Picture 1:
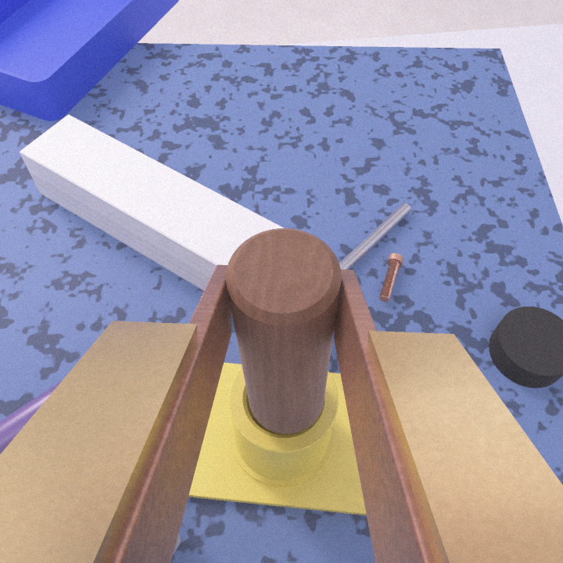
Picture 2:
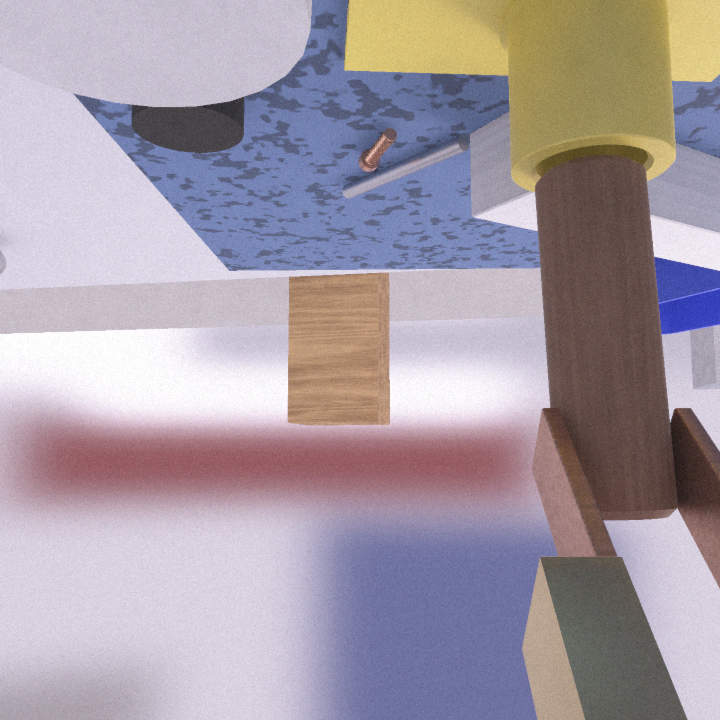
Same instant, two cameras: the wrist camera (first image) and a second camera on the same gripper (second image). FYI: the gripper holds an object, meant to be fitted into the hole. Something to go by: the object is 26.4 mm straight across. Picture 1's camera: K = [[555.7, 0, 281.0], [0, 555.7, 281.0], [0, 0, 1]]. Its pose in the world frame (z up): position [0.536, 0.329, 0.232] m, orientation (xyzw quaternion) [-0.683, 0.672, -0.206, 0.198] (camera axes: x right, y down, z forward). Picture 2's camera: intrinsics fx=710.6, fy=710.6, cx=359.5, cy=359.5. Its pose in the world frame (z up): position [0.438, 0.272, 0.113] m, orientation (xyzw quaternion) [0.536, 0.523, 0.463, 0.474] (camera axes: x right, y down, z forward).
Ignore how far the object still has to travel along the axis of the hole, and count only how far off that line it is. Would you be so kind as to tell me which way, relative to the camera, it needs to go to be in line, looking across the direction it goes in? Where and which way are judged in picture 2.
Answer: Away from the camera
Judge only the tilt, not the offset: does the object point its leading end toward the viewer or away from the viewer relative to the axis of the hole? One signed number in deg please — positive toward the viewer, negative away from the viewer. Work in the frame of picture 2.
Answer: -1
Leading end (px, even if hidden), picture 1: (286, 398)
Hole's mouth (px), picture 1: (283, 397)
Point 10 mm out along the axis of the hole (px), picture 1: (284, 386)
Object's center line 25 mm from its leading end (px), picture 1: (285, 370)
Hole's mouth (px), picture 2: (590, 169)
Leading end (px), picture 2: (588, 174)
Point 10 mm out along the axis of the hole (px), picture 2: (592, 207)
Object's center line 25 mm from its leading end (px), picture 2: (596, 271)
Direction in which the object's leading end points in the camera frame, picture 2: [-0.03, -0.99, 0.15]
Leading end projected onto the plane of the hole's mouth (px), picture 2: (588, 167)
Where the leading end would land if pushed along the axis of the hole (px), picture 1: (286, 400)
